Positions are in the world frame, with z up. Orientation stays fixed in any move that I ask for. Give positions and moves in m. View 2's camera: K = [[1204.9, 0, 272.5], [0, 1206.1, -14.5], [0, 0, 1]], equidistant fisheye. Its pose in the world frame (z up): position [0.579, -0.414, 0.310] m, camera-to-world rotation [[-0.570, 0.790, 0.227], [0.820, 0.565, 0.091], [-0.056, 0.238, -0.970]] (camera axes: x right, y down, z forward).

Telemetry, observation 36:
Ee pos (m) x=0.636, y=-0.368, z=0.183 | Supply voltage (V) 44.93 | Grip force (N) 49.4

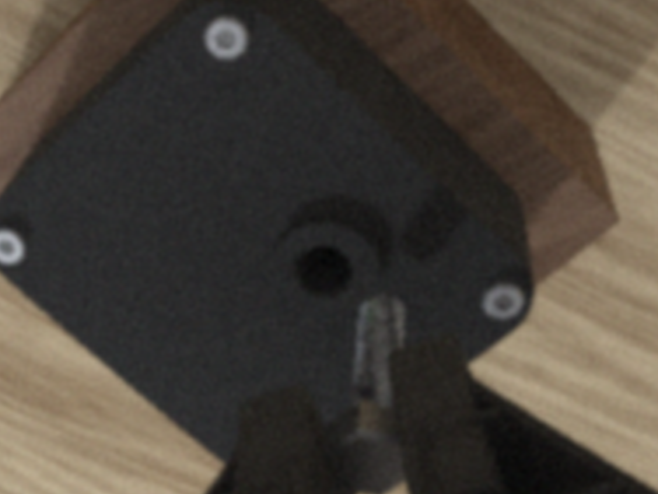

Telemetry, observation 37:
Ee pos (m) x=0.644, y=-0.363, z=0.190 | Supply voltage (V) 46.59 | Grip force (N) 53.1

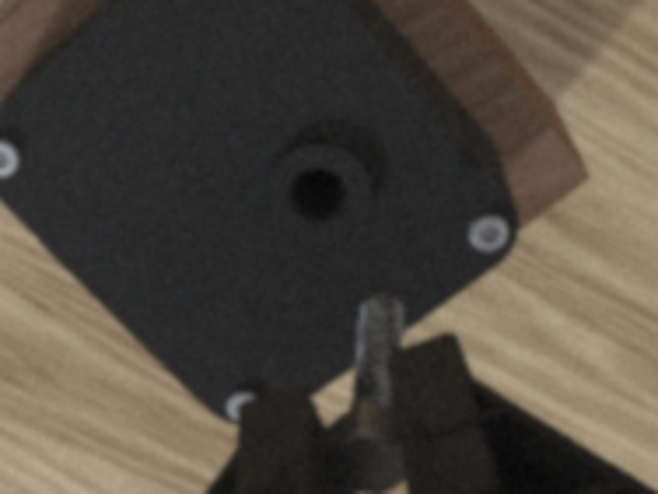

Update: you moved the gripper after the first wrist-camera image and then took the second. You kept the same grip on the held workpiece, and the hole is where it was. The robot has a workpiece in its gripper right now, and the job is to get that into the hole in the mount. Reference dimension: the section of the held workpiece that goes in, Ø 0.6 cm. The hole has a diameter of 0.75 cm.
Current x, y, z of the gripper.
x=0.644, y=-0.363, z=0.190
